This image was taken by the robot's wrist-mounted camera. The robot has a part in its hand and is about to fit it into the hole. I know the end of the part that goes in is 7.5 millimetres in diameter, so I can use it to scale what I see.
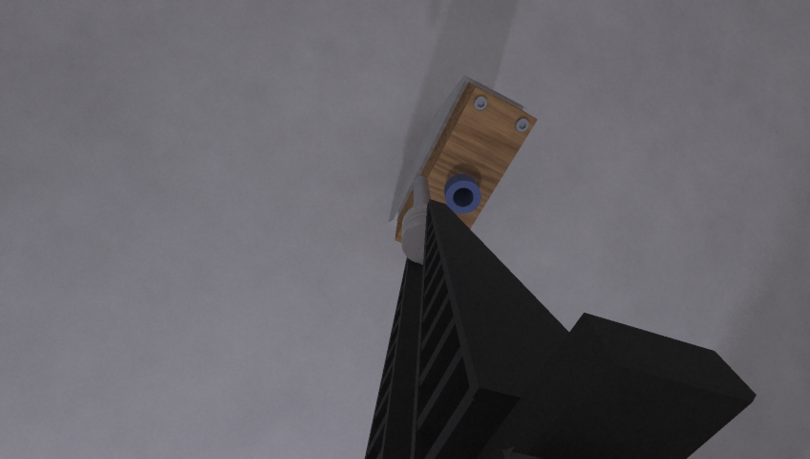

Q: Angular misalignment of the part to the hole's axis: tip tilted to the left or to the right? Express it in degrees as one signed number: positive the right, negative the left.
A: -1

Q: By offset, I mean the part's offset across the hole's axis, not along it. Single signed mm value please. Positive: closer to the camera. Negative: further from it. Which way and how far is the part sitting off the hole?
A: 12

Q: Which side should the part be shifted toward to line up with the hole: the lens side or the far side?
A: the far side
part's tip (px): (420, 183)
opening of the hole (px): (463, 197)
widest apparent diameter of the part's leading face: 15 px
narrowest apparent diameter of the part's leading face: 15 px
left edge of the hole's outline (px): (453, 199)
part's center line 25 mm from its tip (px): (422, 202)
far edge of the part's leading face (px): (422, 190)
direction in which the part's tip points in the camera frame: [0.01, -0.42, 0.91]
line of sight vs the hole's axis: 22°
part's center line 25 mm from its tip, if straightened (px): (421, 202)
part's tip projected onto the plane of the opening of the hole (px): (420, 181)
